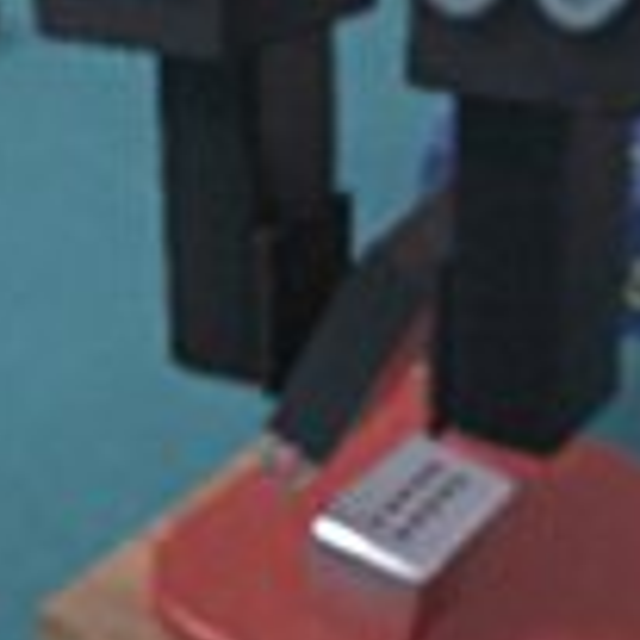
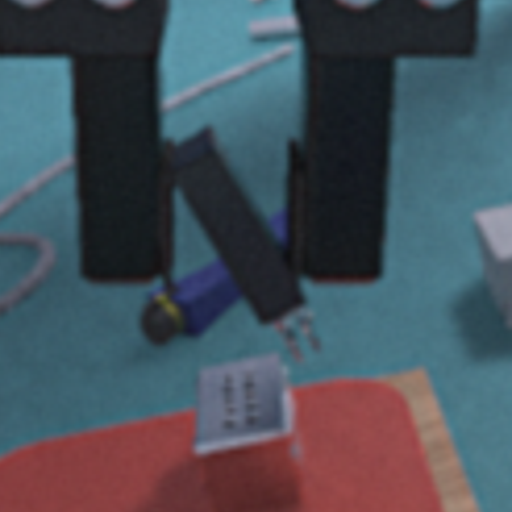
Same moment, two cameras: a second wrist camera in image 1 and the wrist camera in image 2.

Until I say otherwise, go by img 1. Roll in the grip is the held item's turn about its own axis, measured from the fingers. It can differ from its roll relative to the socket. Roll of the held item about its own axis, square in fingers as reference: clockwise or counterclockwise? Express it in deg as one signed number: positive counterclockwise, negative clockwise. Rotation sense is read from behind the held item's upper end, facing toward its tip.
3
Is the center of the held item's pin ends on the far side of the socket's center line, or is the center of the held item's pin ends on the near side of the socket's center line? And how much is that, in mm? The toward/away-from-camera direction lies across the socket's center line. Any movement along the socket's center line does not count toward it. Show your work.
Img 1: tip at (301, 460), socket at (418, 499)
Img 2: tip at (304, 337), socket at (239, 397)
Let g be the gap along the axis, d the offset away from img 1's camera, and s the offset to the right in img 1
s ≈ -10.6 mm
In img 1 it looks 0.6 mm out along the axis: 0.81 g + 0.58 d + 0.03 s = 0.6
In img 2 it looks 4.9 mm out along the axis: 0.87 g - 0.47 d - 0.14 s = 4.9
Solving: g = 2.7 mm, d = -2.2 mm
=> 2.2 mm to the near side
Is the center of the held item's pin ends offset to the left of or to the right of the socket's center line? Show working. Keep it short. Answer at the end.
Tip at (301, 460), socket at (418, 499)
Gap along the axis ≈ 2.8 mm
Pushed straight in, it lands at (296, 485)
Its miss has a component of 121.4 px left
Scale that way ≈ 11.49 px/mm
Offset = 121.4 / 11.49 = 10.6 mm
=> Left
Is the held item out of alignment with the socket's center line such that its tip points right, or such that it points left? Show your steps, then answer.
Tip at (301, 460)
20 mm back along its center line: (399, 297)
If it were straight, that would be at (345, 258)
The difference has a component of 62.6 px right
At about 12.66 px/mm, that's 62.6 / 12.66 = 4.9 mm
Its upper end leans asin(4.9 / 20) = 14° that way, so its tip points left
=> Left
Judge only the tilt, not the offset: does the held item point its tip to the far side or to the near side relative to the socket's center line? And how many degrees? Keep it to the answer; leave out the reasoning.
8° to the far side
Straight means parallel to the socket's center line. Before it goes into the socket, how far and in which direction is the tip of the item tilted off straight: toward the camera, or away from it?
8° away from the camera
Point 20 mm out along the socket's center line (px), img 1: (468, 304)
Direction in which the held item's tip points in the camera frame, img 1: [-0.40, 0.70, 0.59]
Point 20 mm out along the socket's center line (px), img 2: (199, 244)
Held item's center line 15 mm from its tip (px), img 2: (243, 236)
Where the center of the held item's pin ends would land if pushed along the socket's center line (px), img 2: (309, 357)
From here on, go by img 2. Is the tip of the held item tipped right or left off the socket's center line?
Right
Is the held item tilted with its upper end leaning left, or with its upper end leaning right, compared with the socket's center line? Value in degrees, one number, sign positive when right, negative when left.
-16
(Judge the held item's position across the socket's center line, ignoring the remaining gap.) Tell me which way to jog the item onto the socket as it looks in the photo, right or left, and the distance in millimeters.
Left, 9.3 millimeters
